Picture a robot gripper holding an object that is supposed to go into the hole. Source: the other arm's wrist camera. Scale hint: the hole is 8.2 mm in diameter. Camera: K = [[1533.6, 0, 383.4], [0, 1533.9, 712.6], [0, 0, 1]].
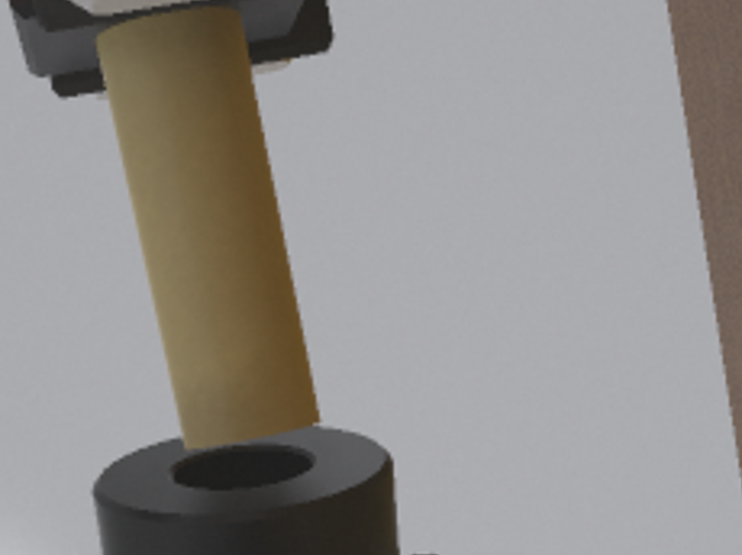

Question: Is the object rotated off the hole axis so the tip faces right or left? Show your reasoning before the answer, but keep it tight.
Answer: Tip at (253, 435)
20 mm back along its center line: (175, 63)
If it were straight, that would be at (210, 52)
The difference has a component of 36.8 px left
At about 19.21 px/mm, that's 36.8 / 19.21 = 1.9 mm
Its tail end leans asin(1.9 / 20) = 5° that way, so its tip points right
So: right
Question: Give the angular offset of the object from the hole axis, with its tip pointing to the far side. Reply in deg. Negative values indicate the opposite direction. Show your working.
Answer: If it were straight, the object would be seen about 74° from end-on
It's seen about 87° from end-on
Its tail end leans 87 - 74 = 13° to the far side, so its tip points to the near side
So: -13
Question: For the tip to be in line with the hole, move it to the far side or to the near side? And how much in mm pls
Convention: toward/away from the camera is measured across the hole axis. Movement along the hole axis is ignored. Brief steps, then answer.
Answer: Tip at (253, 435), hole at (242, 466)
Gap along the axis ≈ 2.4 mm
Pushed straight in, it lands at (257, 476)
Its miss has a component of 11.8 px to the near side
Scale that way ≈ 5.11 px/mm
Offset = 11.8 / 5.11 = 2.3 mm
So: 2.3 mm to the far side
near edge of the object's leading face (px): (252, 439)
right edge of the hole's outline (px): (311, 459)
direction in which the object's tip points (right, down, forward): [0.19, 0.95, 0.24]
